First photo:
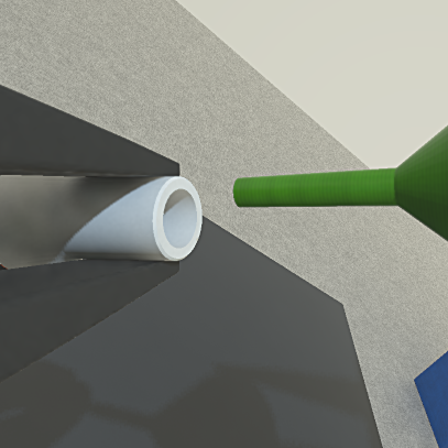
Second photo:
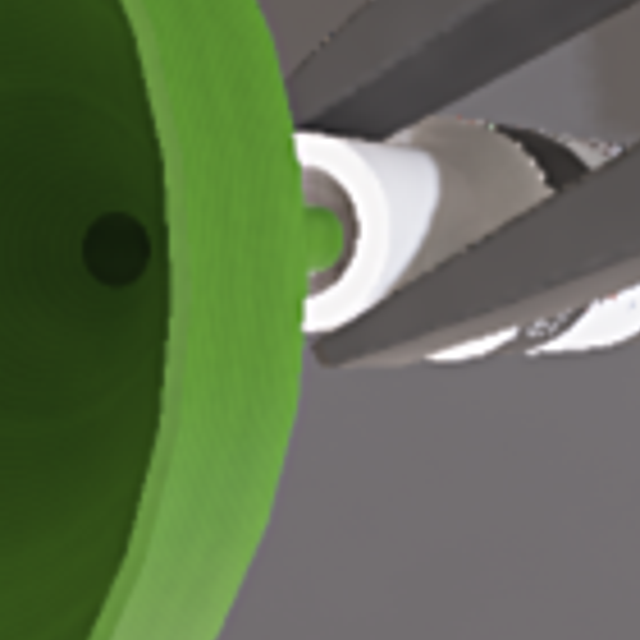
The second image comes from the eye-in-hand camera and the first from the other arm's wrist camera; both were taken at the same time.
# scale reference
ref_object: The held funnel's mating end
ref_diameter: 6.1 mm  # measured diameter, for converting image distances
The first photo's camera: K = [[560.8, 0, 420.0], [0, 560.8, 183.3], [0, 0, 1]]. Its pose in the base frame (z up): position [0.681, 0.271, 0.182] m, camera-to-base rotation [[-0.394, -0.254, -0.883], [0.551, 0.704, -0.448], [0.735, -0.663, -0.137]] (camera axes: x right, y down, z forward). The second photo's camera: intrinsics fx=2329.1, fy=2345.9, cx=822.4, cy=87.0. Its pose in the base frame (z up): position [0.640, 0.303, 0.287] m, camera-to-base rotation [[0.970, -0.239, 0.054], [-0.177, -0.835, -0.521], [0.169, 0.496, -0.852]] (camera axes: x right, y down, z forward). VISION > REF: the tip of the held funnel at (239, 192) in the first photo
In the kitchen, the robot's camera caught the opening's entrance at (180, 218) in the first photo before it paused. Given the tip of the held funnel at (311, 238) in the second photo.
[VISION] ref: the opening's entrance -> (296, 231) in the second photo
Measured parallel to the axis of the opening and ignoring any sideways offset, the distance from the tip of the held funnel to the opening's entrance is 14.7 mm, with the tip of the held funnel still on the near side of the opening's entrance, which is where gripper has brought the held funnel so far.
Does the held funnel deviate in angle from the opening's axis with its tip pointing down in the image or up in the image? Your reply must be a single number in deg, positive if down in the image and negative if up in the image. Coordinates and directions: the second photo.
-2.3

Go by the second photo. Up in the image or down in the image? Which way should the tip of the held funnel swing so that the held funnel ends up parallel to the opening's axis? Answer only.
Down

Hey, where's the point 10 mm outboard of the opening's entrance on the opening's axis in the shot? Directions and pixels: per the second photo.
(235, 229)

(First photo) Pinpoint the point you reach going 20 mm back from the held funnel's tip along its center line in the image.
(358, 188)

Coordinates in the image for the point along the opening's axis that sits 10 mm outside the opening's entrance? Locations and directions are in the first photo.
(232, 218)

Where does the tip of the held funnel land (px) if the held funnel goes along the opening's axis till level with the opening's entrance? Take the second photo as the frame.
(396, 241)

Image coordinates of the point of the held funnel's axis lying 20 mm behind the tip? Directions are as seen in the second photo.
(169, 246)

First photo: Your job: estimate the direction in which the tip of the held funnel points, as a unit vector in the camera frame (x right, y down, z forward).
[-0.99, 0.04, 0.13]

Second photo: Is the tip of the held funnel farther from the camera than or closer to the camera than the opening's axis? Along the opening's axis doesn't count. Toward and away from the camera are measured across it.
Closer

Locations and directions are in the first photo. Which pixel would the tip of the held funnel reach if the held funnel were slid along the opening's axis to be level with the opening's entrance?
(157, 192)

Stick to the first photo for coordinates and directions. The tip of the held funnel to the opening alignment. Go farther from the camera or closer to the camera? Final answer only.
Farther

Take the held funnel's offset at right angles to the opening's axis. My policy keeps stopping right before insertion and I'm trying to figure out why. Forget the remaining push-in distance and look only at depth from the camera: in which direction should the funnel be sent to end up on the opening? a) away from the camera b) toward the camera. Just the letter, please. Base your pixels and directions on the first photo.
a
